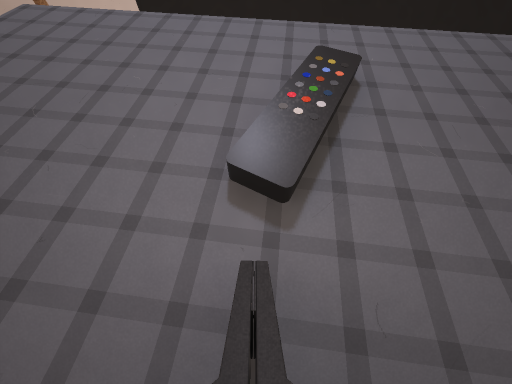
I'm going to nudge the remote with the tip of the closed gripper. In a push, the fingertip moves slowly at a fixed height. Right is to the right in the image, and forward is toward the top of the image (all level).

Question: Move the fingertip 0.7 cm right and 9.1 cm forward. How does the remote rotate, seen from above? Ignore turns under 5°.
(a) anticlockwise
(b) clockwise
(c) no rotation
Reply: b

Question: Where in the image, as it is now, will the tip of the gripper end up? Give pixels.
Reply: [264, 140]

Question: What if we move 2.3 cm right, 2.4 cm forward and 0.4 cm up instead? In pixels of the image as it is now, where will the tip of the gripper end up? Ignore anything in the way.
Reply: [298, 229]

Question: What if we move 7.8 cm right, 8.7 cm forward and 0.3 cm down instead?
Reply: [366, 148]
